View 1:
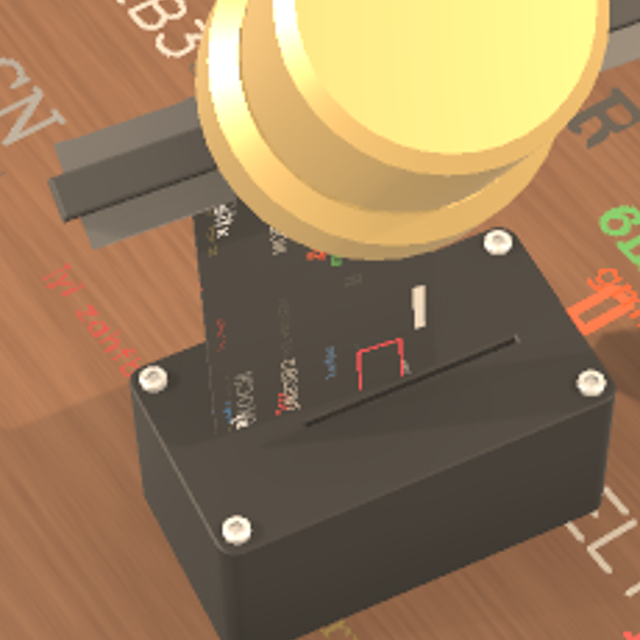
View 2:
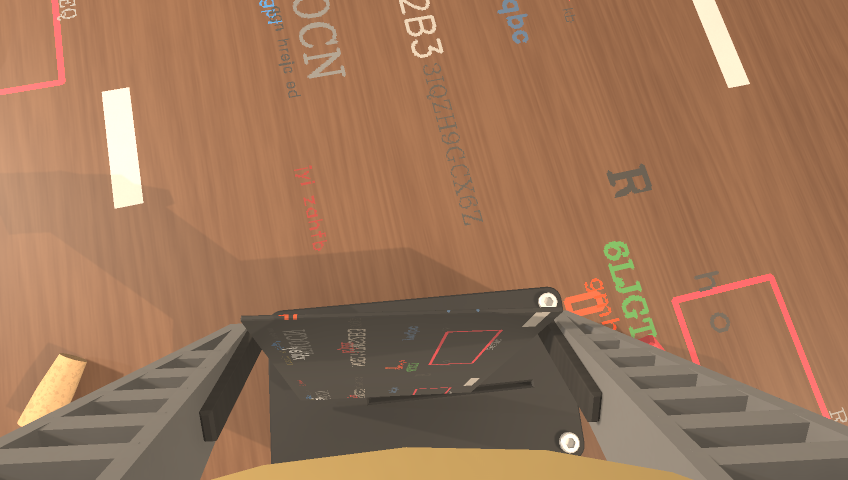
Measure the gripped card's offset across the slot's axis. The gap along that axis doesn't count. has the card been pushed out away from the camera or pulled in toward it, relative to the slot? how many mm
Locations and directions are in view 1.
pulled in toward the camera, 8 mm
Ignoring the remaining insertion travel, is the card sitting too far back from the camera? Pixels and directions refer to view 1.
No.
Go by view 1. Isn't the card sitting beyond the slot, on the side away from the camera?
No
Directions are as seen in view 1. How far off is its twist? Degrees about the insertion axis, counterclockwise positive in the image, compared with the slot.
-3
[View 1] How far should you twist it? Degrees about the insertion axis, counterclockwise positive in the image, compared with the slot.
+3
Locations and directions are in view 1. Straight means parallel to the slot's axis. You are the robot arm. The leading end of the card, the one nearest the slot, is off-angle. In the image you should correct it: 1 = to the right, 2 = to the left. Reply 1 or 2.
2
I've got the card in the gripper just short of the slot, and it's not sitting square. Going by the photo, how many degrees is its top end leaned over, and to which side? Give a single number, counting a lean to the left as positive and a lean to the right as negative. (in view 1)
2°
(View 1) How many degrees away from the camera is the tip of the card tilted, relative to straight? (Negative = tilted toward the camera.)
-12°
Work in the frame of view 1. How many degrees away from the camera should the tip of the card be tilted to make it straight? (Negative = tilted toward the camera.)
12°
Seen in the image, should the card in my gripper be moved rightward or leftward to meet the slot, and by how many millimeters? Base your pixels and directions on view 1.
Rightward, 20 mm
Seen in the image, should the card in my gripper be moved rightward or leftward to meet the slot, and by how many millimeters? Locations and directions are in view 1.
Rightward, 20 mm
